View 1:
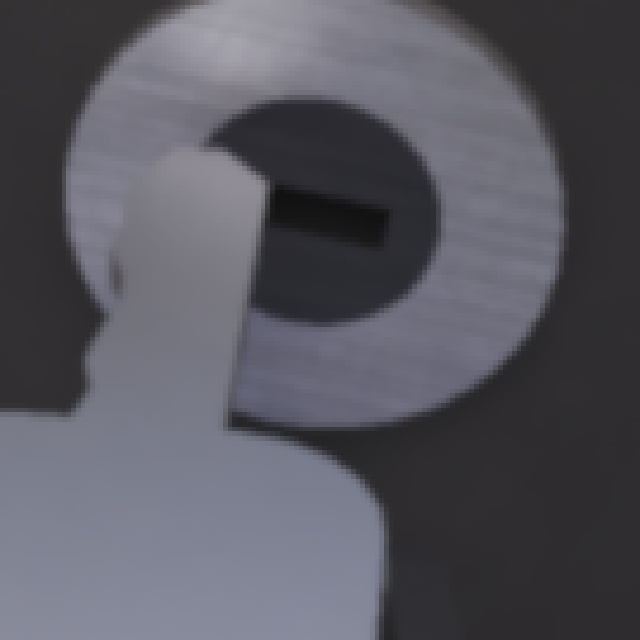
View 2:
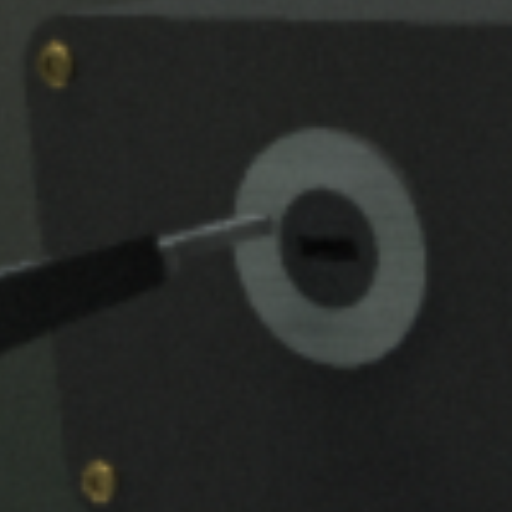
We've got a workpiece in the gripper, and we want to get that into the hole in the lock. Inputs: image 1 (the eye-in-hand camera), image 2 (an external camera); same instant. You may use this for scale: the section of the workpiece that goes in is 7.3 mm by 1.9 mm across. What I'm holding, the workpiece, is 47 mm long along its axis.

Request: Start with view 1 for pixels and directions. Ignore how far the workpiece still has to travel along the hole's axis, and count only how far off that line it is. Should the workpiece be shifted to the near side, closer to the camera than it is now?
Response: No

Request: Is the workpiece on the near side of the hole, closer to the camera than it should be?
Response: Yes

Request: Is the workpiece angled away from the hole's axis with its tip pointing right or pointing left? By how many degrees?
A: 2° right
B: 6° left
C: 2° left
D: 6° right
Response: C

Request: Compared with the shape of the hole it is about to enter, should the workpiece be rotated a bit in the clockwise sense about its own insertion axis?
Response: Yes

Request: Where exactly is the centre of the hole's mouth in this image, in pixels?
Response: (311, 212)

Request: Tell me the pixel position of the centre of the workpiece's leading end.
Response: (200, 165)

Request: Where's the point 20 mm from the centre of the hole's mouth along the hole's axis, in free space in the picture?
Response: (261, 432)

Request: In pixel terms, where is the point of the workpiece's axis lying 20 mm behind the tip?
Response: (149, 387)

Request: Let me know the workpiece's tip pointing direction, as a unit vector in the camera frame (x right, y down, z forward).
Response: [0.11, -0.37, 0.92]

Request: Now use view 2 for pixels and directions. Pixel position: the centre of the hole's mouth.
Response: (328, 248)

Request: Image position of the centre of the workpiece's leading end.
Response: (263, 223)

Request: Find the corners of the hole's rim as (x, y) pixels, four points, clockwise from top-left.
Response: (298, 236), (356, 239), (358, 261), (300, 258)

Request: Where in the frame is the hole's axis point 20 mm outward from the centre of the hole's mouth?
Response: (210, 280)

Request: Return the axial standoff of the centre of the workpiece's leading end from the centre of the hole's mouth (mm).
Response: 3.2 mm

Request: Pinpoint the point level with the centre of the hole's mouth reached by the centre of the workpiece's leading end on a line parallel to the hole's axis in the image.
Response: (281, 218)

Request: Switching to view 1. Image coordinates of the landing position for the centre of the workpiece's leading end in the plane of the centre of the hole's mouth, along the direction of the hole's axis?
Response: (209, 134)

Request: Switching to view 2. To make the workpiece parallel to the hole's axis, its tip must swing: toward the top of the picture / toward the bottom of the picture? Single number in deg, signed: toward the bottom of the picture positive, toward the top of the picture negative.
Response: 1

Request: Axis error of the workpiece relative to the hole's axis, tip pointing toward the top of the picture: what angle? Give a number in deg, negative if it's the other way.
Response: 1
